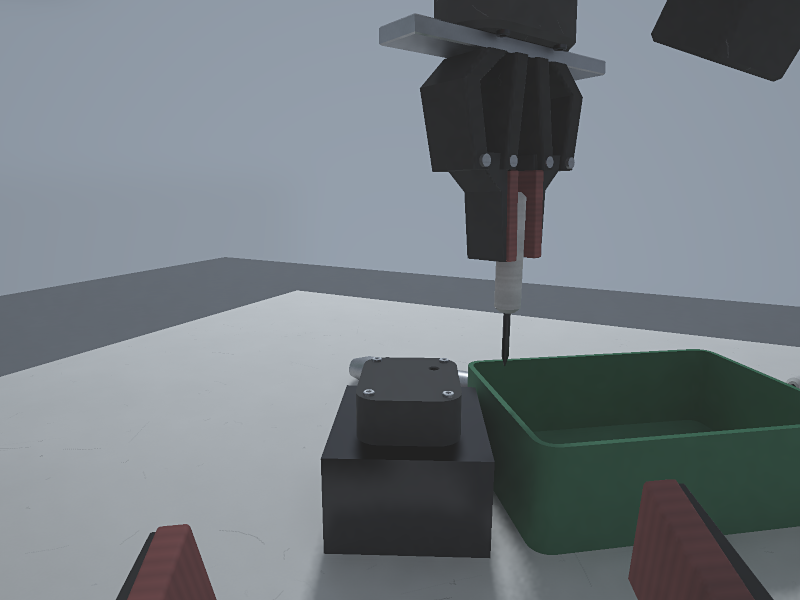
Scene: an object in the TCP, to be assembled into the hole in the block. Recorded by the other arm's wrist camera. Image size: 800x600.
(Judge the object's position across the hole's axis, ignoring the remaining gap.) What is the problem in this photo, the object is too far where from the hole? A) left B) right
B
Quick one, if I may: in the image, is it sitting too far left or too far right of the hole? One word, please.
right
